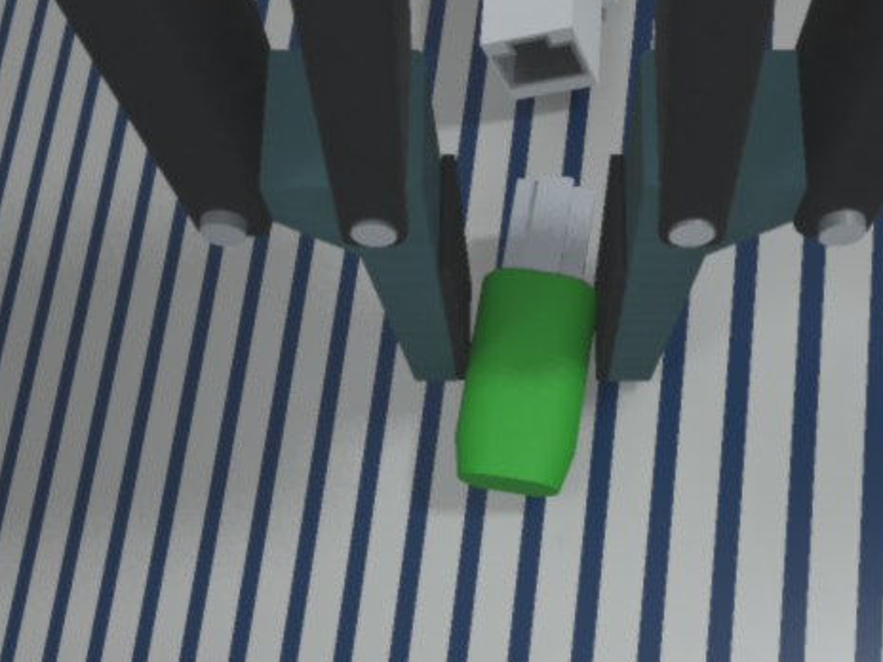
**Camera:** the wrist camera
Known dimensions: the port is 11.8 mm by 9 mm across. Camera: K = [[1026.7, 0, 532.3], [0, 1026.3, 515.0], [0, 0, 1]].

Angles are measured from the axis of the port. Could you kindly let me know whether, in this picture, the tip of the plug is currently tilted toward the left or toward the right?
The tip is tilted toward the right.
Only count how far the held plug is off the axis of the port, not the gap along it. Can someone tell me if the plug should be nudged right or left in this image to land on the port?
It should be nudged left.
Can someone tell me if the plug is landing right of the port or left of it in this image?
It's landing right of it.
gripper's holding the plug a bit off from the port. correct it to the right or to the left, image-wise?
to the left
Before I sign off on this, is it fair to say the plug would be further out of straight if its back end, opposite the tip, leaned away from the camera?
Yes
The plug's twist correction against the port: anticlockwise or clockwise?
The twist correction is anticlockwise.
